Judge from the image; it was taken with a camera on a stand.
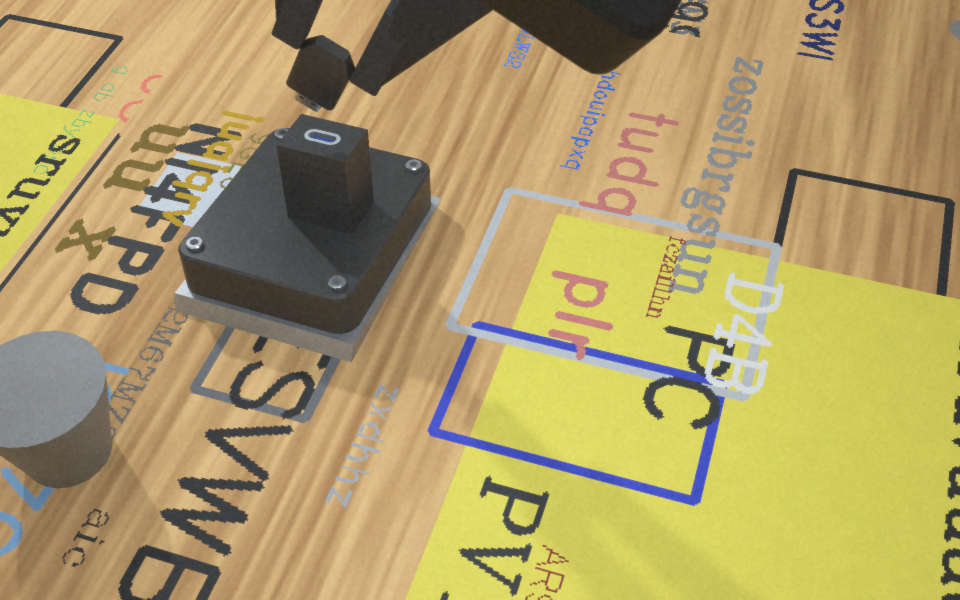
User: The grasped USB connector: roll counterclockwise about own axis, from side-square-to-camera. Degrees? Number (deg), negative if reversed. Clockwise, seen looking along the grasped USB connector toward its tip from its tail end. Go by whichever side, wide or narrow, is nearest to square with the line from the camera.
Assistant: -5
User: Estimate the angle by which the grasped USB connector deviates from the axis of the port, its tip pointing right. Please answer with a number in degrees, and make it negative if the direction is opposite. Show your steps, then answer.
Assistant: Tip at (306, 102)
30 mm back along its center line: (331, 51)
If it were straight, that would be at (294, 11)
The difference has a component of 30.9 px right
At about 3.79 px/mm, that's 30.9 / 3.79 = 8.2 mm
Its tail end leans asin(8.2 / 30) = 16° that way, so its tip points left
So: -16
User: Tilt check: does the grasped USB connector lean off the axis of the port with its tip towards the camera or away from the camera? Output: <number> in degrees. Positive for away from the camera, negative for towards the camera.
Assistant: 28
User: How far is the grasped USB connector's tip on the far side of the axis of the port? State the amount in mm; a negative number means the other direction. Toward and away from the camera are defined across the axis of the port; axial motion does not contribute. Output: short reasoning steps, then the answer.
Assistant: Tip at (306, 102), port at (322, 137)
Gap along the axis ≈ 11.2 mm
Pushed straight in, it lands at (311, 134)
Its miss has a component of 4.2 px away from the camera
Scale that way ≈ 2.09 px/mm
Offset = 4.2 / 2.09 = 2.0 mm
So: 2.0
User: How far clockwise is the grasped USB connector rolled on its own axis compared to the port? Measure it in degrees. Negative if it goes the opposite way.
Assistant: -1
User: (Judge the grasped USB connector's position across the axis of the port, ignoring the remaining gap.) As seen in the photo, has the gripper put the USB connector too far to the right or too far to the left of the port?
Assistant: It has put it too far to the left.
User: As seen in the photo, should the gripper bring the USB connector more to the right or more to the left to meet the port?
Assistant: It should bring it more to the right.
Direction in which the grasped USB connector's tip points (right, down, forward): [-0.35, 0.30, 0.89]
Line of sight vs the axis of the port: 53°
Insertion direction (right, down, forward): [0.00, 0.70, 0.72]
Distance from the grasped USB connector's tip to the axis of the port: 3.8 mm
